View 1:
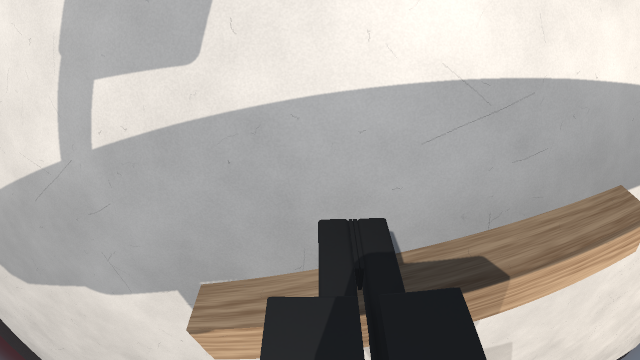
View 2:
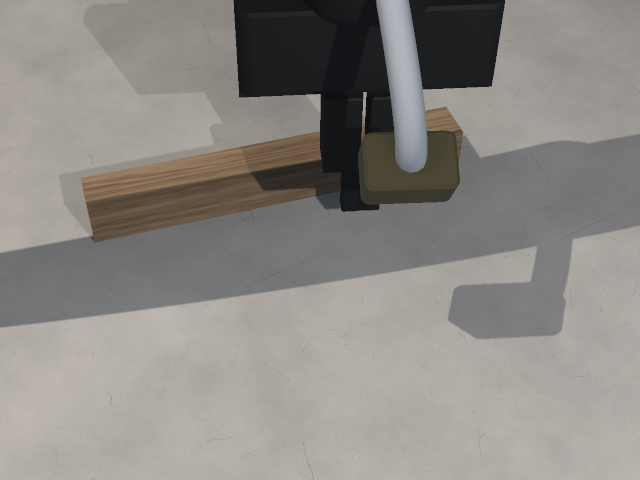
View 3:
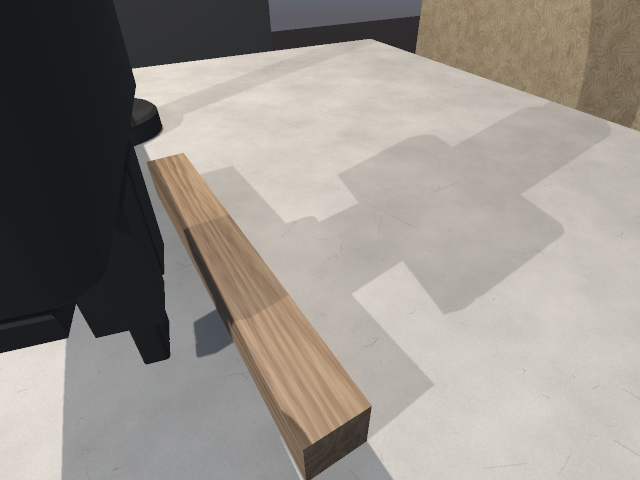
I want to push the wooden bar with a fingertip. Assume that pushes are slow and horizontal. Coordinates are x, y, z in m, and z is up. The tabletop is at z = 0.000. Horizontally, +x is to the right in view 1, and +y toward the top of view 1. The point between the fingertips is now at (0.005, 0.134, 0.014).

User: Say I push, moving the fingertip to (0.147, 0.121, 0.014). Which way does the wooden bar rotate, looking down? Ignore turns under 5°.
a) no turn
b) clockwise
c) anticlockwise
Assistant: b

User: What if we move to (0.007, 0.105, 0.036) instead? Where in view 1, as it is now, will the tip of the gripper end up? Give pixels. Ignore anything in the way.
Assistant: (359, 337)
